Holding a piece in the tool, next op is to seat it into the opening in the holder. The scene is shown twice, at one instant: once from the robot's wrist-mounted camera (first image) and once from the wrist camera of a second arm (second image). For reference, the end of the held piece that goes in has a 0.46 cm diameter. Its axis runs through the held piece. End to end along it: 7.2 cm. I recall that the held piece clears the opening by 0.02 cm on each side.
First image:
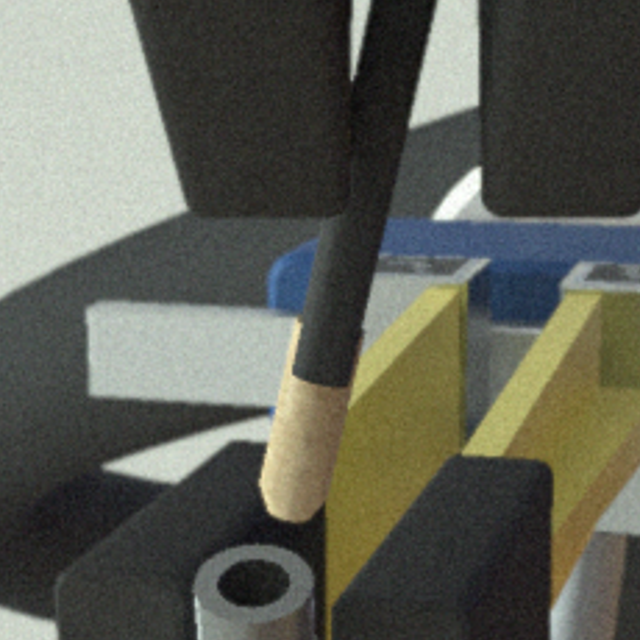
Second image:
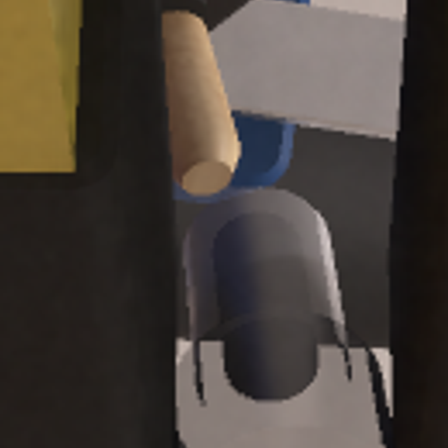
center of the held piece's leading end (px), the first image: (288, 512)
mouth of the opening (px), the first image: (253, 582)
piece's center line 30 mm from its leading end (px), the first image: (388, 68)
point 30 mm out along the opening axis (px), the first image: (228, 189)
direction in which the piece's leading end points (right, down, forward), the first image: [-0.22, 0.94, 0.26]
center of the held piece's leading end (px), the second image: (207, 178)
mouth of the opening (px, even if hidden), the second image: (257, 250)
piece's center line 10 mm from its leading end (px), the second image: (169, 41)
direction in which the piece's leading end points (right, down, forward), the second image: [0.23, 0.89, -0.39]
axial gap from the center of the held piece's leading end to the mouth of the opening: 6 mm
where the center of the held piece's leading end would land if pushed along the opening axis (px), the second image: (213, 235)
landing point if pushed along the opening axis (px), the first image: (292, 577)

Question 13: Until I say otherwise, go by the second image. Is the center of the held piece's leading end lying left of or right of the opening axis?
left

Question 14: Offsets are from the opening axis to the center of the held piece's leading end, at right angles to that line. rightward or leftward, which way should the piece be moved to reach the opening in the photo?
rightward

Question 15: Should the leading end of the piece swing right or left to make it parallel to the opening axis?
left

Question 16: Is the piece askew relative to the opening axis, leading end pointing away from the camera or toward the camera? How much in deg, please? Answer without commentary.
away, 19.5 degrees

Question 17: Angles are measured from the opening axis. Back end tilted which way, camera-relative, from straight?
Toward the camera.

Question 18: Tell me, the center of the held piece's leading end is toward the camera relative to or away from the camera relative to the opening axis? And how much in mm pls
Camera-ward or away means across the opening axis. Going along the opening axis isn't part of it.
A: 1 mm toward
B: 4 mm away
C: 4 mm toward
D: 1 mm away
A

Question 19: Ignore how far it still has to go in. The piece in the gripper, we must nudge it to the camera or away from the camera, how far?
Away from the camera, 1 mm.

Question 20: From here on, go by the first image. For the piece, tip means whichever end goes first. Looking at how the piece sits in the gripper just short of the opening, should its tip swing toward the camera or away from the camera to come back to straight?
Its tip should swing 15.1° away from the camera.
